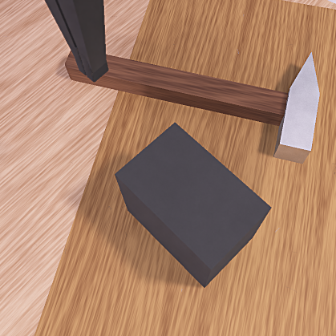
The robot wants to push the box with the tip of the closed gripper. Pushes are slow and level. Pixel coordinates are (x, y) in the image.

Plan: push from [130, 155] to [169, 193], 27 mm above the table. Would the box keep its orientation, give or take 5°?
Yes.
